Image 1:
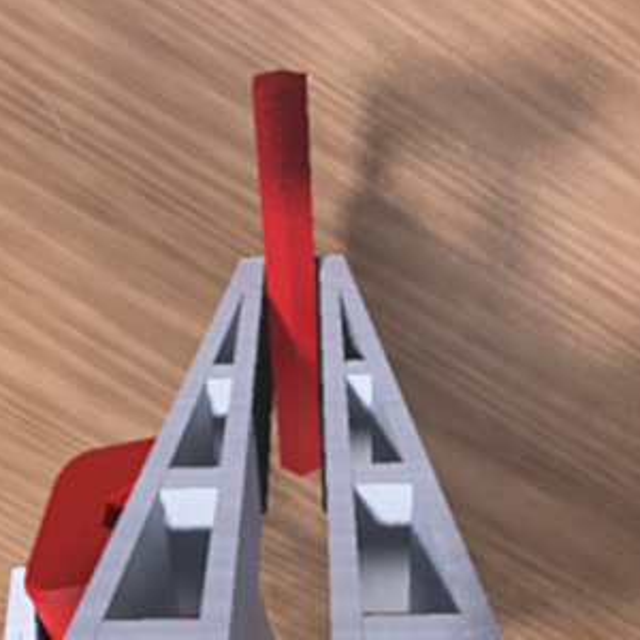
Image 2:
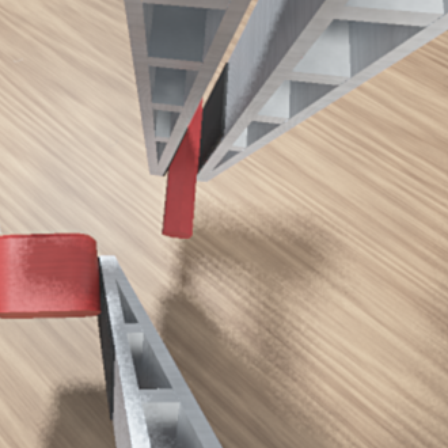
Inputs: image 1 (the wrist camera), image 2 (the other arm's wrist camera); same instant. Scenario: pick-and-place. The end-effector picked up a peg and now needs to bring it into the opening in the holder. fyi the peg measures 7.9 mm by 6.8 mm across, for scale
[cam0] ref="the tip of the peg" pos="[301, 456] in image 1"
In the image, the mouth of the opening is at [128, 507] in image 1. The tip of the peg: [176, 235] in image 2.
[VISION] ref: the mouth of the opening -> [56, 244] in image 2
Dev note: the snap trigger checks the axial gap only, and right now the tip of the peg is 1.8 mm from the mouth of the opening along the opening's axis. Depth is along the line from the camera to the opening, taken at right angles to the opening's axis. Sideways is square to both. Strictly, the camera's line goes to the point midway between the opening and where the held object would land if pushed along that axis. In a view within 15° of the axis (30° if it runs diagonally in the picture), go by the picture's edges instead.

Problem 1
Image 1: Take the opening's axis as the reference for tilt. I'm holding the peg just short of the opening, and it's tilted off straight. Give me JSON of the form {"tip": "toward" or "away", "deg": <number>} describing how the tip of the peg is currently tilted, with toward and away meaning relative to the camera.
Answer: {"tip": "away", "deg": 4}

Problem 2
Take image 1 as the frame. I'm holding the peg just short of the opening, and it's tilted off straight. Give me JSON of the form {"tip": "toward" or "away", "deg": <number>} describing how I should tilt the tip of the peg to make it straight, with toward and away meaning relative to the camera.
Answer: {"tip": "toward", "deg": 4}

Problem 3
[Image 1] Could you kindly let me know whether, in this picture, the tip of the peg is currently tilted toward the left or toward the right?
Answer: The tip is tilted toward the left.

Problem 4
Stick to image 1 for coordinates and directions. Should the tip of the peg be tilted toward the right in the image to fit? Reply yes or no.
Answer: yes

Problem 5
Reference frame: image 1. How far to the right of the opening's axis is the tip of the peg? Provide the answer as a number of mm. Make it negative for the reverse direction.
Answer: +28.1

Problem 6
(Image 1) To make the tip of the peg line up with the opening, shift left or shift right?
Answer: left

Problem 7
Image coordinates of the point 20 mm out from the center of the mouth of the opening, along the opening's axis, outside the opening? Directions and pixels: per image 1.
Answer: [84, 418]

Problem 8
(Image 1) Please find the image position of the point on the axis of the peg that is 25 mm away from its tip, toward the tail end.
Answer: [294, 333]

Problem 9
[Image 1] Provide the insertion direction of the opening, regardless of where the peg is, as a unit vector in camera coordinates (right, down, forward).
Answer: [0.24, 0.88, 0.41]

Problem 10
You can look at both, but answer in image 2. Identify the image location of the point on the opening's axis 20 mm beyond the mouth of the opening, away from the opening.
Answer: [54, 167]

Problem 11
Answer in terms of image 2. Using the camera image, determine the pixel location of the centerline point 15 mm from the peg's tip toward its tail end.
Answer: [181, 178]

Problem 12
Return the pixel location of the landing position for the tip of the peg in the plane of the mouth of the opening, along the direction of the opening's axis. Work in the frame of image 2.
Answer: [177, 242]

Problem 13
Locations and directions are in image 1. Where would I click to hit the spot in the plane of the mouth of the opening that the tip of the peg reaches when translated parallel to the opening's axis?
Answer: [304, 464]

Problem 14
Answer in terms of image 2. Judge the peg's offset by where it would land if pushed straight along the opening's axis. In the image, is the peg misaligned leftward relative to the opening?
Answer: No
